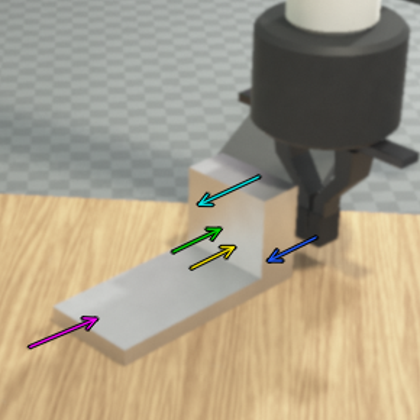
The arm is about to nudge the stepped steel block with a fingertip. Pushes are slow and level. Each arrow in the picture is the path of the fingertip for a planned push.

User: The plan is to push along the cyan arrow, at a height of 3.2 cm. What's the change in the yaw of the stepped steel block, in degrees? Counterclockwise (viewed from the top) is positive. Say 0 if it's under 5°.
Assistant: 14
